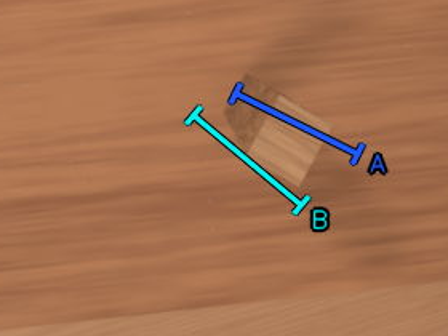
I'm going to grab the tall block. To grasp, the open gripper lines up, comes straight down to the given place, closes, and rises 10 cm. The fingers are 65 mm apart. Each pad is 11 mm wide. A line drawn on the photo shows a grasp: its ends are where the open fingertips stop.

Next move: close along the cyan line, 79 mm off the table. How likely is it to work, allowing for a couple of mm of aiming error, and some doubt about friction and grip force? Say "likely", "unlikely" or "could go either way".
unlikely
